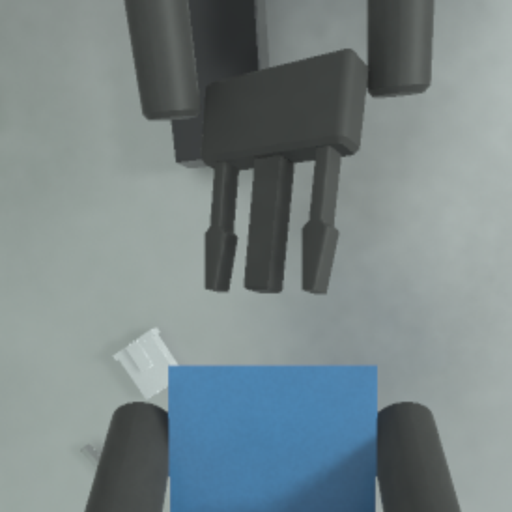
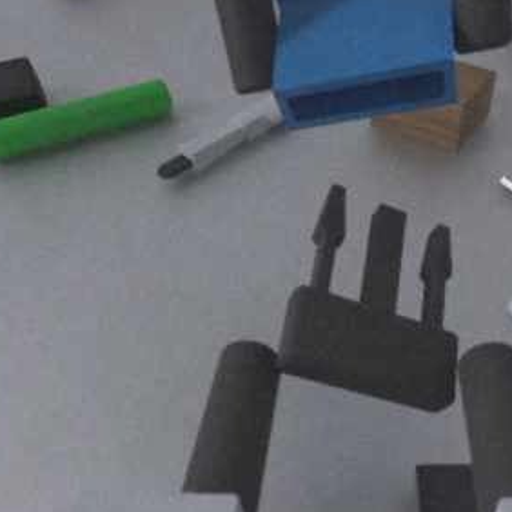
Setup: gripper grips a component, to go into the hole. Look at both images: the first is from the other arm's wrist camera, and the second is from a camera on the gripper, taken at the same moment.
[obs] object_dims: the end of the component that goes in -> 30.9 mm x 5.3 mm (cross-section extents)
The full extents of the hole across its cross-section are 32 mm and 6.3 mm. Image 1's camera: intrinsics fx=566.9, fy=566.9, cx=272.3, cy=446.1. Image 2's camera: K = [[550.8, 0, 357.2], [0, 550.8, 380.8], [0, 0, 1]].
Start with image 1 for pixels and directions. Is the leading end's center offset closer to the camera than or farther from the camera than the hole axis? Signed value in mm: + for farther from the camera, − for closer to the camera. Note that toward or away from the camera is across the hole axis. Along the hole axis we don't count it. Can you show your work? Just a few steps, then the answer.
Image 1: leading end at (262, 291), hole at (272, 366)
Image 2: leading end at (389, 213), hole at (365, 97)
Let g be the gap along the axis, d the offset away from image 1's camera, and s the offset to the right in image 1
s ≈ -1.9 mm
In image 1 it looks 15.5 mm out along the axis: 1.0 g - 0.05 d = 15.5
In image 2 it looks 22.3 mm out along the axis: 0.67 g + 0.73 d + 0.17 s = 22.3
Solving: g = 16.3 mm, d = 16.0 mm
So: 16.0

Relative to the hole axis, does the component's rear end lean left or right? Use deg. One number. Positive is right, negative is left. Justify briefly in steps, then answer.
Leading end at (262, 291)
30 mm back along its center line: (277, 137)
If it were straight, that would be at (262, 140)
The difference has a component of 14.4 px right
At about 4.98 px/mm, that's 14.4 / 4.98 = 2.9 mm
Its rear end leans asin(2.9 / 30) = 6° that way, so its leading end points left
So: 6

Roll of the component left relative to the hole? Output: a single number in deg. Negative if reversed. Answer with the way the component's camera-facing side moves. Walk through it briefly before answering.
Across its leading end, its midline runs from (211, 290) to (321, 292)
Matched to the hole, that would run from (195, 284) to (329, 298)
So it's rolled about 34° left
So: 34

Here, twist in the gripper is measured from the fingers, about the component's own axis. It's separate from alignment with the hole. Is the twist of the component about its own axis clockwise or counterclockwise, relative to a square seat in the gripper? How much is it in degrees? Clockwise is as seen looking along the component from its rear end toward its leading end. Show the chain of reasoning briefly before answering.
Across its leading end, its midline runs from (211, 290) to (321, 292)
Square in the fingers, that would run from (198, 286) to (329, 296)
So it's rolled about 23° clockwise
So: 23° clockwise

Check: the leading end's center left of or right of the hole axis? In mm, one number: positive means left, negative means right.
1.9

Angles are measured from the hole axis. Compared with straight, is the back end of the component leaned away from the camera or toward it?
Toward the camera

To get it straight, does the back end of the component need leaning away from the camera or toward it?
Away from the camera

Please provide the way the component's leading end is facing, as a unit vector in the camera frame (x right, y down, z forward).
[-0.10, 0.98, 0.14]

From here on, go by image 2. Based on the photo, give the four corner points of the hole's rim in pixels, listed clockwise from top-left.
(285, 98), (443, 69), (446, 96), (295, 122)

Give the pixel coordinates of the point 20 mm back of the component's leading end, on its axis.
(379, 291)

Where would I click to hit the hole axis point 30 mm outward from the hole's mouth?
(363, 220)

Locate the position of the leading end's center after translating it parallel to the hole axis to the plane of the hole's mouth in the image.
(388, 154)

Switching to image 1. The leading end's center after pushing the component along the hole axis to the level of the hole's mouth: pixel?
(262, 371)

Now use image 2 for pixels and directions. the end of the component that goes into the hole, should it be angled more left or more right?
left

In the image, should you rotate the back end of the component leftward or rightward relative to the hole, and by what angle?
Rightward, 6°

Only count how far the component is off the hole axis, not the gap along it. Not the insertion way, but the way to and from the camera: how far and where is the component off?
15.5 mm too far from the camera

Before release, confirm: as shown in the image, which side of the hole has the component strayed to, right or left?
Right

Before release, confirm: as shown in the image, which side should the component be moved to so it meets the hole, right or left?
Left
